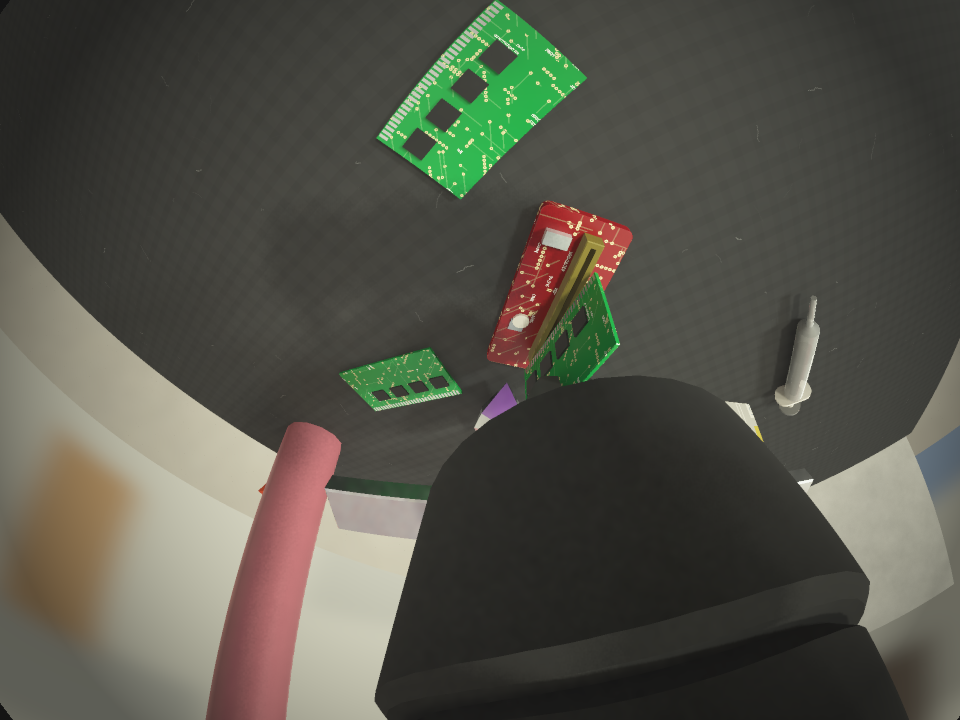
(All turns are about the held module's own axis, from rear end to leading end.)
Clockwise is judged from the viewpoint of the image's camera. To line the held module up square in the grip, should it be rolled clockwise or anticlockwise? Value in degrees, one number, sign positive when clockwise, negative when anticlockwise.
-23
